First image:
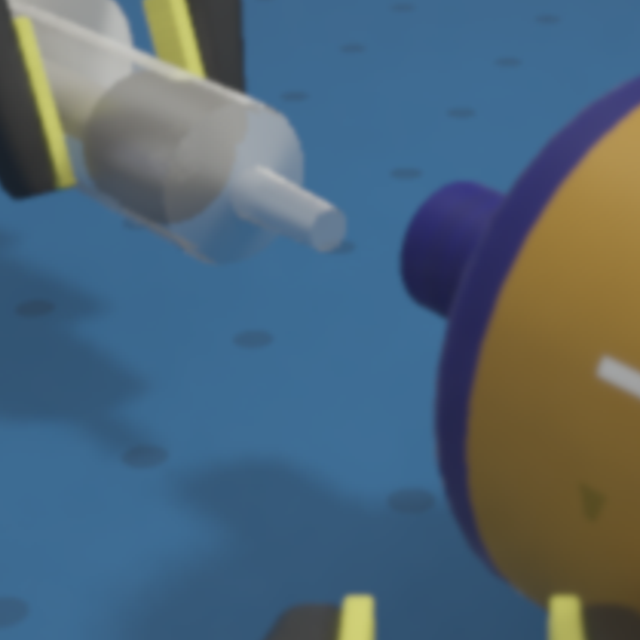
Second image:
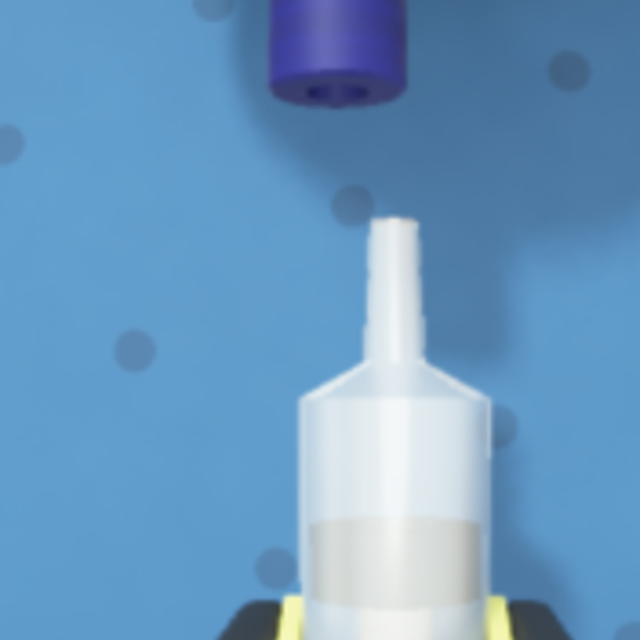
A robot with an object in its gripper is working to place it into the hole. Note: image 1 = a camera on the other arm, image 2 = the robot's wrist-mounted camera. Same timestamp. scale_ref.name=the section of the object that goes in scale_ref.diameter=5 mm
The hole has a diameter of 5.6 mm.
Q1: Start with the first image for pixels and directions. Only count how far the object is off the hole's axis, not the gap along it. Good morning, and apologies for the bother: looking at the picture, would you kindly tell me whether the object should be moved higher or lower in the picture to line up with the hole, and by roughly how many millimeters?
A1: Higher, by 3.4 mm
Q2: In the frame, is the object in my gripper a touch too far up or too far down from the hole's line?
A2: down
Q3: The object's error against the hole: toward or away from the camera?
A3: Toward
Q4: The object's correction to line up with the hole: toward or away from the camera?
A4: Away
